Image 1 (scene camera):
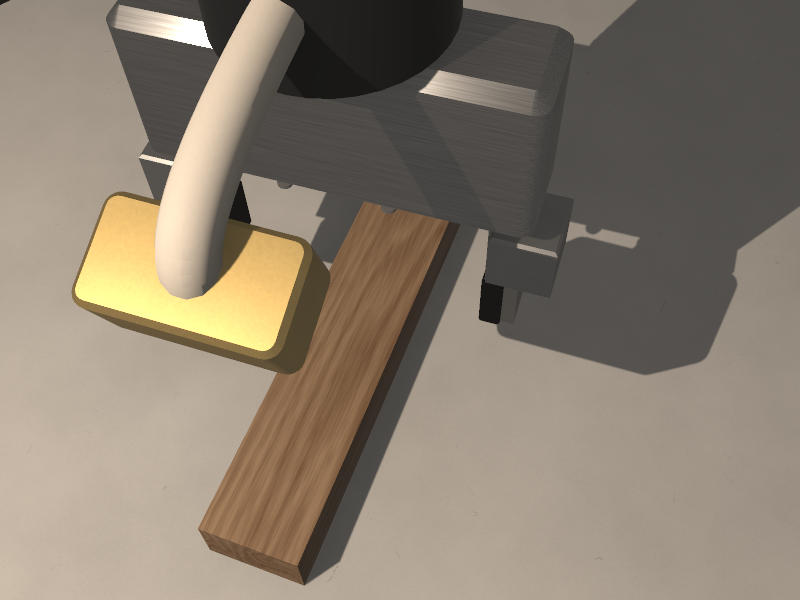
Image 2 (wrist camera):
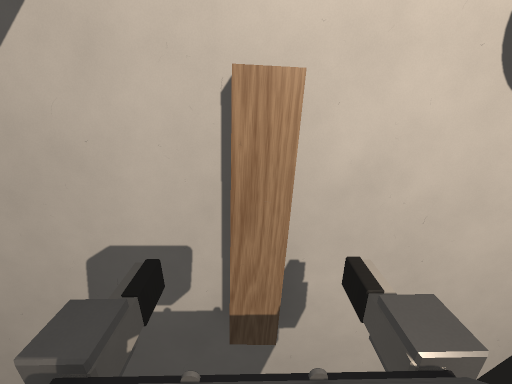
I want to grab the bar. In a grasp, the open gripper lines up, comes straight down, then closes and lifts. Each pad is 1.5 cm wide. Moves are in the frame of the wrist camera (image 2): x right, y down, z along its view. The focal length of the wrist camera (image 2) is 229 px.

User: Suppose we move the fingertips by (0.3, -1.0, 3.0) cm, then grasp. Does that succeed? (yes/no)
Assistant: no
